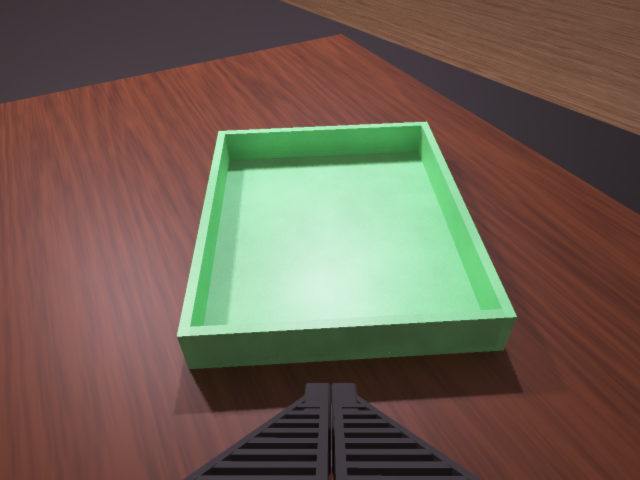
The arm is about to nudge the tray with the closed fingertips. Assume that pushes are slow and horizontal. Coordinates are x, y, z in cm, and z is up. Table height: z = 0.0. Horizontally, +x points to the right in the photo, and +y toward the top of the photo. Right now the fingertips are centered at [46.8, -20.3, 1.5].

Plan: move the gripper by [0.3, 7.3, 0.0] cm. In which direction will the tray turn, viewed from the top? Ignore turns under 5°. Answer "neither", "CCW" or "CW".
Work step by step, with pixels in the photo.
The push goes from [331, 402] to [335, 248].
In the photo, it goes mostly up.
The center of mass is at [333, 226]. Projected to the push's height, it's at [333, 210].
The push's line passes through the center of mass.
Pushing up, through the center of mass, slides it with almost no turn.
Answer: neither

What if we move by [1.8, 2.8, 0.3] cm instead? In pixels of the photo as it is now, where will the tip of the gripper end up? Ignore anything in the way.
[380, 326]
